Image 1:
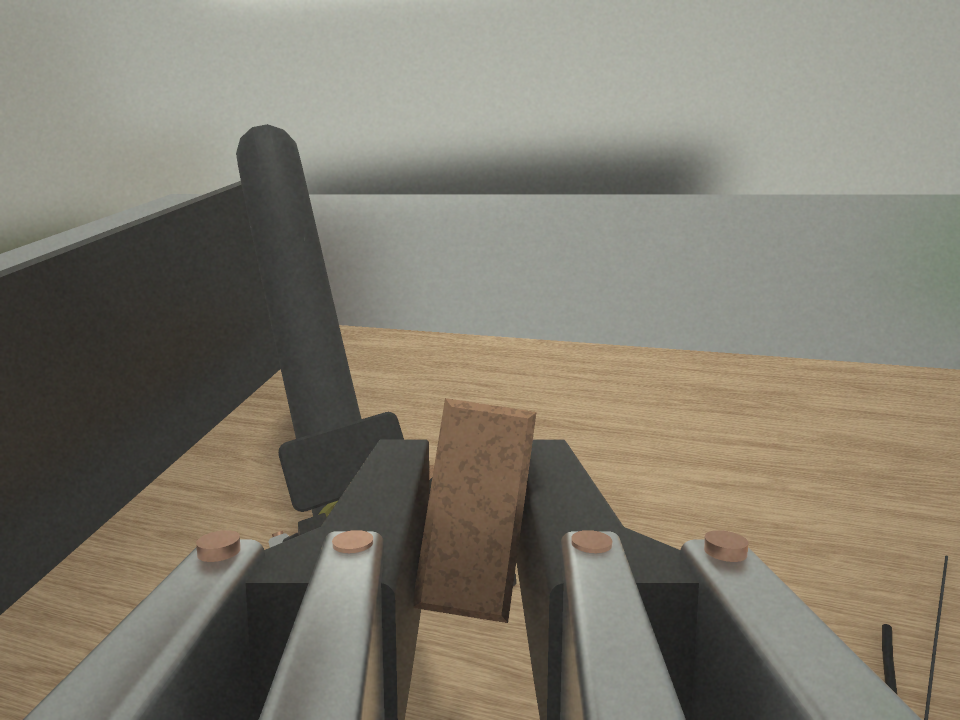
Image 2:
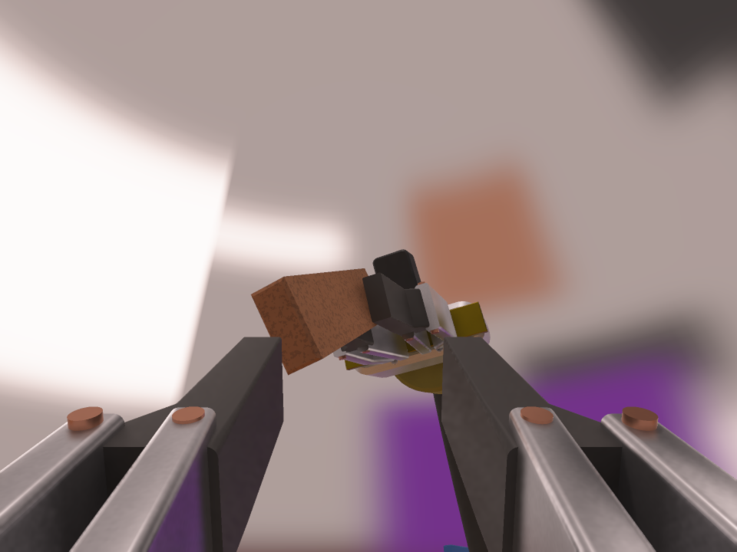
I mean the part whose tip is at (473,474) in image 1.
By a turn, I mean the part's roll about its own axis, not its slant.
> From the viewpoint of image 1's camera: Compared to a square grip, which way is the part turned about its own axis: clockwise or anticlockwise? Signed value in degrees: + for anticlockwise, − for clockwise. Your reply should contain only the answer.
-9
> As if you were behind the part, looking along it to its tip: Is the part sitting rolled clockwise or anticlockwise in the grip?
Clockwise
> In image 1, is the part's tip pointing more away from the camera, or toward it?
Away
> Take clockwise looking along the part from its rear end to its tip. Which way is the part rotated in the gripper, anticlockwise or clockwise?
Clockwise
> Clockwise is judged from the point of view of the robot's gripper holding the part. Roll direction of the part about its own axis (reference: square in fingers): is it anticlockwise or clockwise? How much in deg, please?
Clockwise, 9°
